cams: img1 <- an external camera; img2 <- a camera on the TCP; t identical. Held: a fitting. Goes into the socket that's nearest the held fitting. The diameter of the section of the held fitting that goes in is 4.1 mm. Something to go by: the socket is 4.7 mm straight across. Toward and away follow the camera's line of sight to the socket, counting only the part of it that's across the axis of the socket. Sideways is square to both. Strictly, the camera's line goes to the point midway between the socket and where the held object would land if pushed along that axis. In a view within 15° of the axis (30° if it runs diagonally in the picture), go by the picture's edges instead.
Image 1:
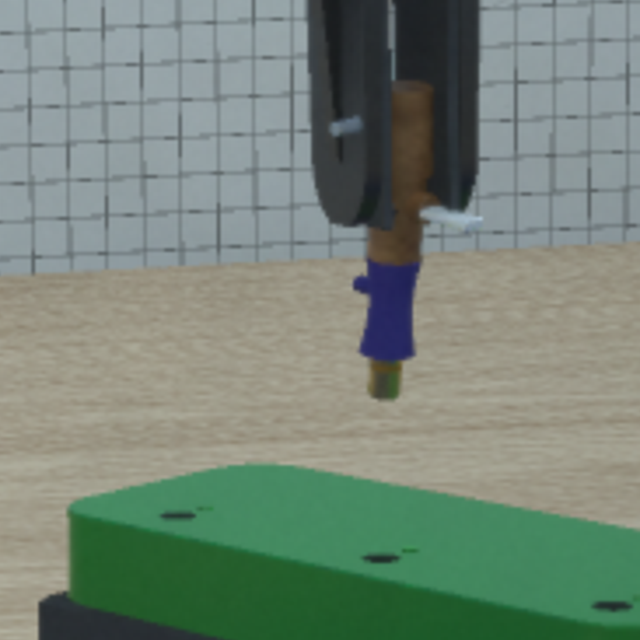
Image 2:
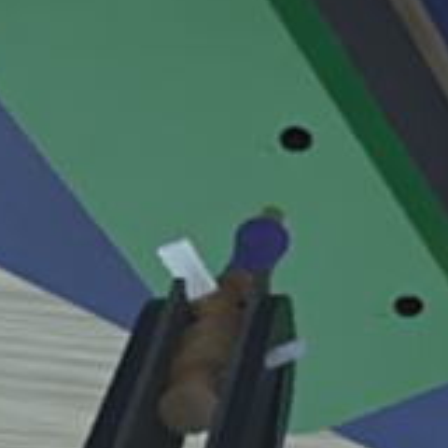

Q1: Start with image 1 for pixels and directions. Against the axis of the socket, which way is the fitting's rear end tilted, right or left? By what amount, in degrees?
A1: right, 4°

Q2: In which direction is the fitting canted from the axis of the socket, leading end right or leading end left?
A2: left

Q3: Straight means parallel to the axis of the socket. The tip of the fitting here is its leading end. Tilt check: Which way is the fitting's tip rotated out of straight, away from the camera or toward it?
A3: The tip is rotated 8° away from the camera.

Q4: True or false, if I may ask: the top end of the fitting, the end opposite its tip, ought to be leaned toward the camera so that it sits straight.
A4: False

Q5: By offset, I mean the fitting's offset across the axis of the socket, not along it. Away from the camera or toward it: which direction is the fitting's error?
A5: Toward the camera.

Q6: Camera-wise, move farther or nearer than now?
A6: Farther
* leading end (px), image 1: [383, 395]
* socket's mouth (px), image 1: [381, 558]
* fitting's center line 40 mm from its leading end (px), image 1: [406, 87]
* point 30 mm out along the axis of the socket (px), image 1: [381, 327]
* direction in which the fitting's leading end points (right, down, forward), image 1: [0.01, 0.93, 0.37]
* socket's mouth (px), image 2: [296, 139]
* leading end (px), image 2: [271, 217]
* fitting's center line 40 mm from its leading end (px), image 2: [190, 409]
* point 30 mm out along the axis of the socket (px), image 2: [254, 274]
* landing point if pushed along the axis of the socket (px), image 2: [299, 125]
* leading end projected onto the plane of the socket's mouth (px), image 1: [384, 563]

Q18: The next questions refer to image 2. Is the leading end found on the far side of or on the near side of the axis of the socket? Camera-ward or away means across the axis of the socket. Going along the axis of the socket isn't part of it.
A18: near side

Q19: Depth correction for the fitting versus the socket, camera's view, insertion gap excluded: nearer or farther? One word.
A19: farther
